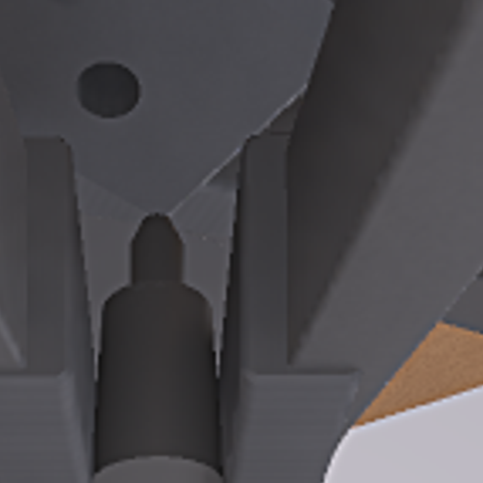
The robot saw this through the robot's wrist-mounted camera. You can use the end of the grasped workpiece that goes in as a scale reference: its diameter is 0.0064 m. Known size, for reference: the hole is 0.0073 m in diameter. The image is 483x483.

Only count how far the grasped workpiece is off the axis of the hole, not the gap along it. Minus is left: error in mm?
5.5 mm
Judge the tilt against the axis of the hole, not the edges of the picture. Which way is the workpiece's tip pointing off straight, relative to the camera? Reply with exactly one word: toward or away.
toward
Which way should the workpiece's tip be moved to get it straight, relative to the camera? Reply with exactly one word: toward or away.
away
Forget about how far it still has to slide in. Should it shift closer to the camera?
Yes
